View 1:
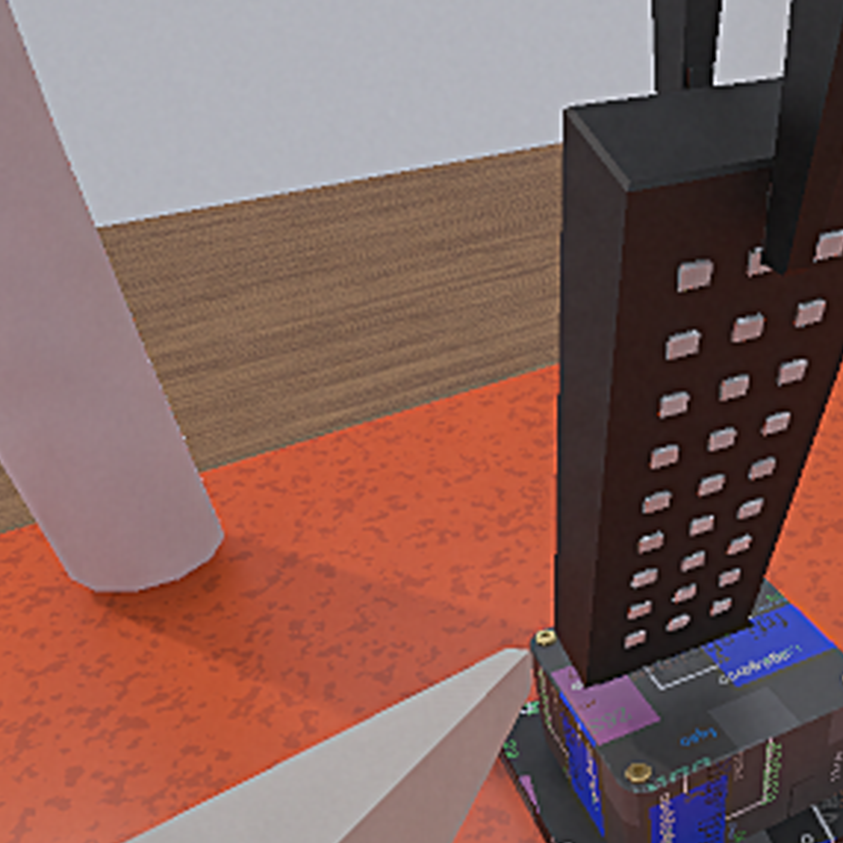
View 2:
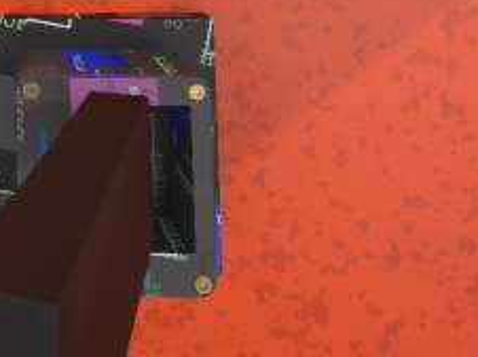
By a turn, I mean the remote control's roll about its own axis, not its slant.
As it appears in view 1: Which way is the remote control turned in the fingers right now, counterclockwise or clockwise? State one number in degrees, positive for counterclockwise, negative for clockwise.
0
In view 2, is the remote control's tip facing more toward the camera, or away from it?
Away
